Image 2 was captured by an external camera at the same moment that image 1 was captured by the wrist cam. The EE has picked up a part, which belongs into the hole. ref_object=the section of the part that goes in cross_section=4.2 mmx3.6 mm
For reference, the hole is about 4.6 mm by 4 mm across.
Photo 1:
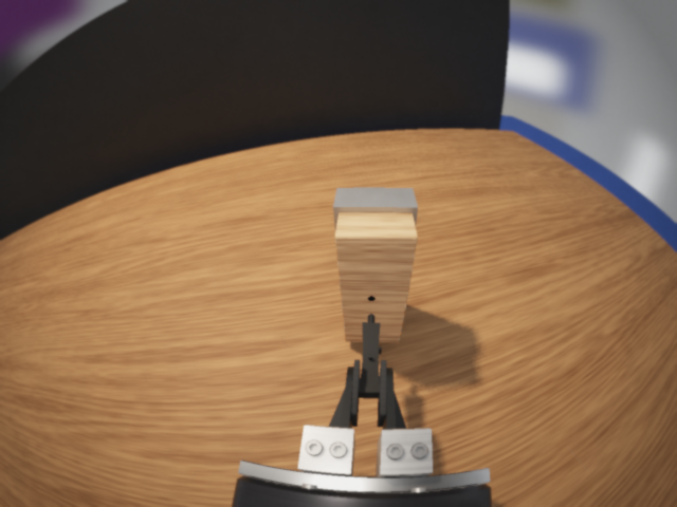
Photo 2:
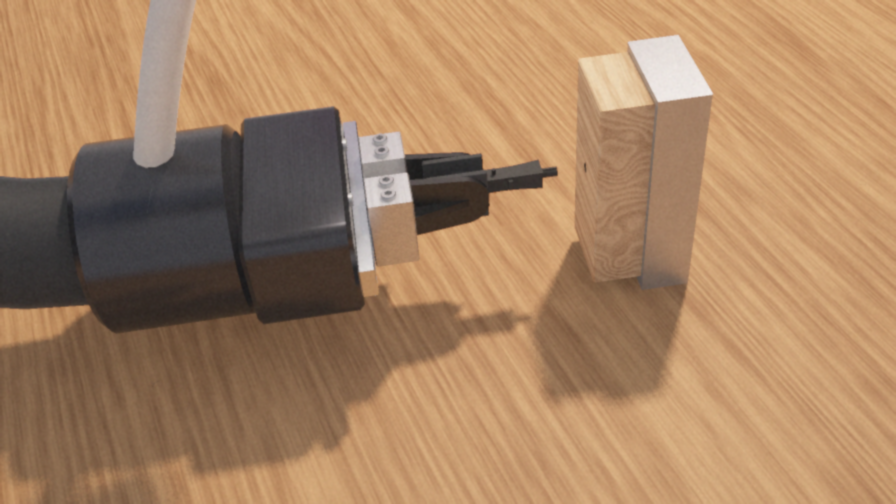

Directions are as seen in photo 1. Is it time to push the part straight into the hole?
Yes. It's lined up and straight, so slide it straight in.
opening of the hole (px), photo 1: (371, 298)
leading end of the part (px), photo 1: (371, 316)
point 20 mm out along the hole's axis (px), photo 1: (370, 331)
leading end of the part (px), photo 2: (557, 171)
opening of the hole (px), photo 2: (585, 167)
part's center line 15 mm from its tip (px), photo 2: (519, 176)
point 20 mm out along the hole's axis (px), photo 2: (535, 174)
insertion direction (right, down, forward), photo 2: [0.99, -0.14, 0.05]
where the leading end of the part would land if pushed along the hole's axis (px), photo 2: (585, 167)
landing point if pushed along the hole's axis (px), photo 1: (371, 298)
